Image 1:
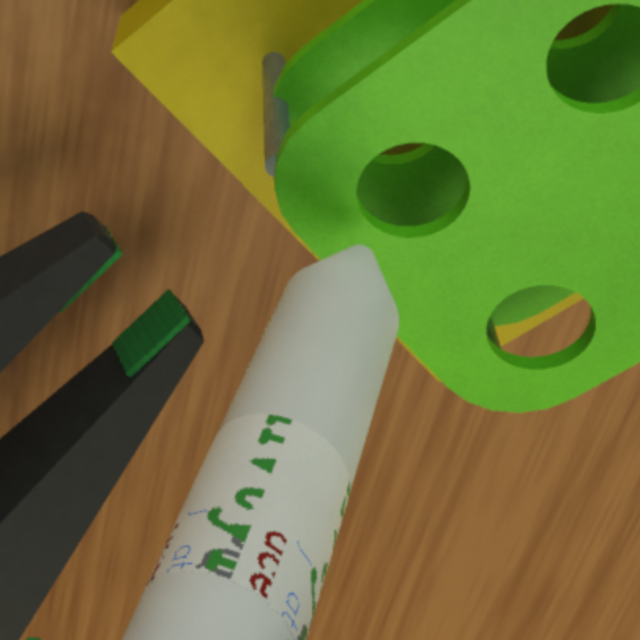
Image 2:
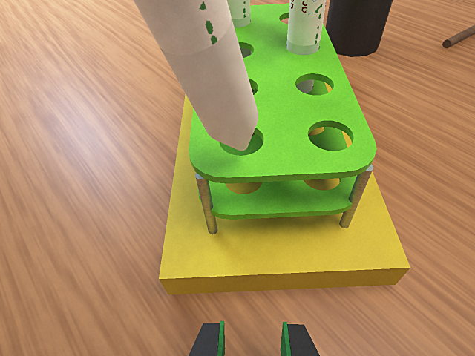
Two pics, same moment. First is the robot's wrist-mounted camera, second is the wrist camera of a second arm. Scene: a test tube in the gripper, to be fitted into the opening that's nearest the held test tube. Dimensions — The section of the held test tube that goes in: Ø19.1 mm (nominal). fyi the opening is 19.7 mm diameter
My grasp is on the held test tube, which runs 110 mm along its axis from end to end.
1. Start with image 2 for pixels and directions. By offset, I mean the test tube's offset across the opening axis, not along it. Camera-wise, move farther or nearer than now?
Farther

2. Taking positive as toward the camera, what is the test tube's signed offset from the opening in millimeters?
+12.5 mm

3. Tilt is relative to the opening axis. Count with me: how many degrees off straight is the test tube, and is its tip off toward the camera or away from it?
12 degrees, away from the camera.

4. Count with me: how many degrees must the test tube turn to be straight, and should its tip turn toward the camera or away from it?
12 degrees, toward the camera.
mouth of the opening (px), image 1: (412, 191)
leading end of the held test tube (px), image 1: (360, 256)
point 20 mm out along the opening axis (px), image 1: (429, 255)
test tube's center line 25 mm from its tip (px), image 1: (328, 341)
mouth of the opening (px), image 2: (241, 139)
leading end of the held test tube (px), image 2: (242, 145)
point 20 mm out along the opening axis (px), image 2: (239, 101)
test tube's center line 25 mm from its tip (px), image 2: (225, 104)
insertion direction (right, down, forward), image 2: [0.04, 0.65, 0.76]
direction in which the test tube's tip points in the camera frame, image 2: [0.22, 0.45, 0.86]
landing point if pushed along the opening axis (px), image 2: (242, 160)
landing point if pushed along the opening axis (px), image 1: (356, 230)

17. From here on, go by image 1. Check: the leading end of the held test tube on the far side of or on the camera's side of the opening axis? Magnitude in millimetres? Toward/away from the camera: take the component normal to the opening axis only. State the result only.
6.0 mm to the far side

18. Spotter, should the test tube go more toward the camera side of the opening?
Yes
